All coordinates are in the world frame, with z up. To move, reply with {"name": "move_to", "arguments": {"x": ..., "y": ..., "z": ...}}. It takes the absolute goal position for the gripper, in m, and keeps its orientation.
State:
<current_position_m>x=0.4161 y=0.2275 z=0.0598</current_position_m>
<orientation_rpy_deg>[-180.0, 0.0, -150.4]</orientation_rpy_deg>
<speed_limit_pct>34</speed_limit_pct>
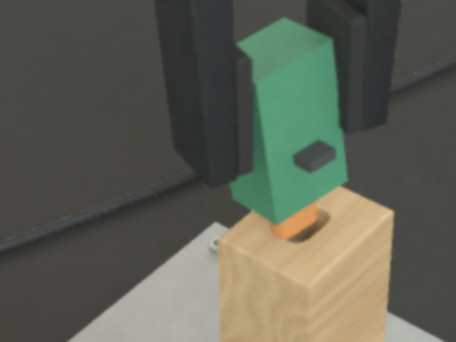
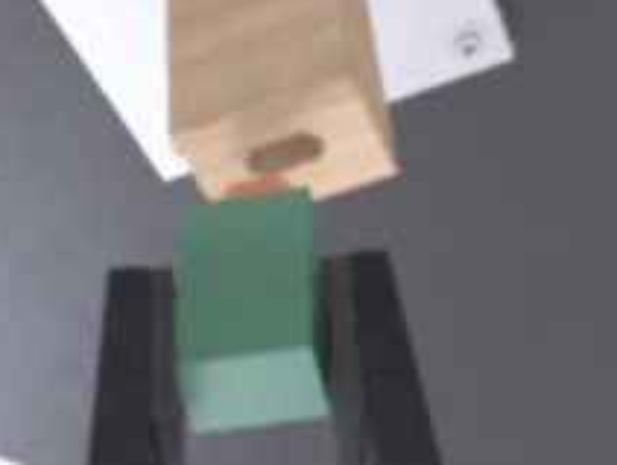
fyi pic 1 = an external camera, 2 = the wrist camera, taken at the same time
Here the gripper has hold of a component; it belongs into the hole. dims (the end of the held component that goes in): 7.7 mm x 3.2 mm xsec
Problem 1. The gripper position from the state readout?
x=0.4161 y=0.2275 z=0.0598

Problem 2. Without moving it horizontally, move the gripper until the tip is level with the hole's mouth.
{"name": "move_to", "arguments": {"x": 0.4161, "y": 0.2275, "z": 0.0570}}
